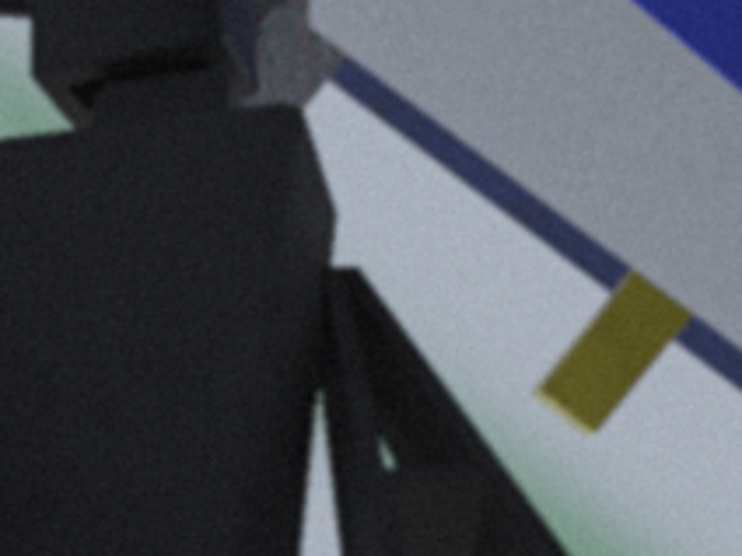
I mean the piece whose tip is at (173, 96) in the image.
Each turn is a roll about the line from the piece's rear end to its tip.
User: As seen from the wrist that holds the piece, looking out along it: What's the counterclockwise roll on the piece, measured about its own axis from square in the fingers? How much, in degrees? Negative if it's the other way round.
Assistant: +19
